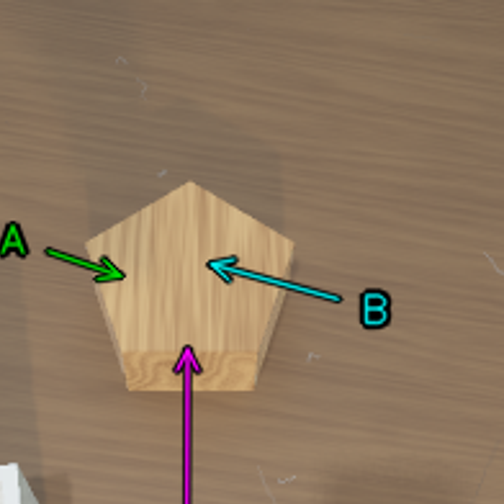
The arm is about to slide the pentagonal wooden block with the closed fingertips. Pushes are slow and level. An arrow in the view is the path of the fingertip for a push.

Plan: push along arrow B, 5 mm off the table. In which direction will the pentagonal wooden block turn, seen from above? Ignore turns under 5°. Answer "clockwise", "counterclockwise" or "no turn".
counterclockwise
